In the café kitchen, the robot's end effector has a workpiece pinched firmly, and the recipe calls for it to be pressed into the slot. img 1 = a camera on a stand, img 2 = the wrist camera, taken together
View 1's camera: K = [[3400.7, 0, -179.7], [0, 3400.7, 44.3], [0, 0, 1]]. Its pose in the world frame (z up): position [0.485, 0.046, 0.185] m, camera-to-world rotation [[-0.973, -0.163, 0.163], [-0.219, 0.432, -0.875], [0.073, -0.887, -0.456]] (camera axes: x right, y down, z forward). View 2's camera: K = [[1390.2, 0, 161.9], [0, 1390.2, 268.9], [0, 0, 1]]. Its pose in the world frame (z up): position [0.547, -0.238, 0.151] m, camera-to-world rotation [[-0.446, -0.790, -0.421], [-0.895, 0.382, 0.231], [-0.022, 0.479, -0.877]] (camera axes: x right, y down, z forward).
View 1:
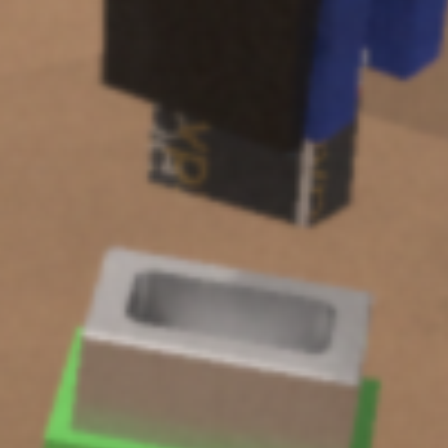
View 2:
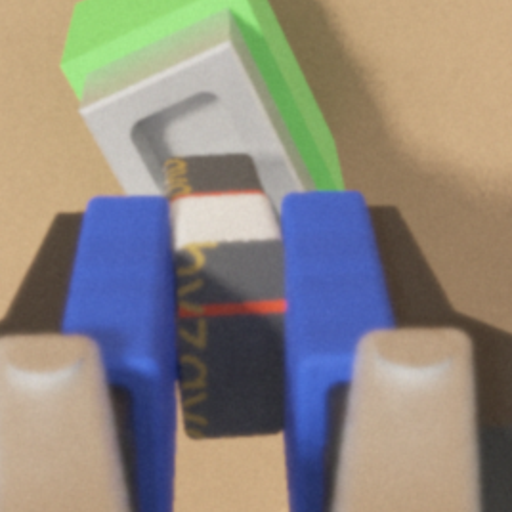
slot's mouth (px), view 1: (230, 311)
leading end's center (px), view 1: (248, 191)
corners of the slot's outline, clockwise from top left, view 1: (137, 267), (337, 302), (327, 357), (122, 320)
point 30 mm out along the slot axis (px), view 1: (276, 8)
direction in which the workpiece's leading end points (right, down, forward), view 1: [-0.04, 0.94, 0.34]
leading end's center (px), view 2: (210, 242)
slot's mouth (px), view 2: (209, 184)
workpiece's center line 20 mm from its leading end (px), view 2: (232, 339)
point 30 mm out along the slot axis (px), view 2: (212, 349)
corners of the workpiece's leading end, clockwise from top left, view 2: (162, 156), (254, 151), (256, 324), (169, 329)
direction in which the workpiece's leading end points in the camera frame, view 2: [-0.05, -0.38, 0.92]
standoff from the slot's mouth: 12.2 mm
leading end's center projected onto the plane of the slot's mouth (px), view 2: (209, 184)
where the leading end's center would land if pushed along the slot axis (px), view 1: (230, 311)
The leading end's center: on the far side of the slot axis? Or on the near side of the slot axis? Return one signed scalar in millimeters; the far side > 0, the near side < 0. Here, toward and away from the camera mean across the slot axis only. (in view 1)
0.0
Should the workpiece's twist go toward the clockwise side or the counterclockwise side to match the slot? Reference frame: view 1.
counterclockwise
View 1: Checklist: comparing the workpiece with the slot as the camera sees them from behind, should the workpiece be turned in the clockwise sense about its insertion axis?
No
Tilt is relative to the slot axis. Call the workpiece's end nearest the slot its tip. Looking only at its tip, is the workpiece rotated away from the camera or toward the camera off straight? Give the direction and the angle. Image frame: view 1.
Toward the camera, 7°
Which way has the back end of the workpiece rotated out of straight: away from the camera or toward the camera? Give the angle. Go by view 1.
Away from the camera, 7°
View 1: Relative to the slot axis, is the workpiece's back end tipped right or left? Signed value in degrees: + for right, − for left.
-3
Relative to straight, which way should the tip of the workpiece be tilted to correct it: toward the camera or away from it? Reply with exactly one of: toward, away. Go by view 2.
toward
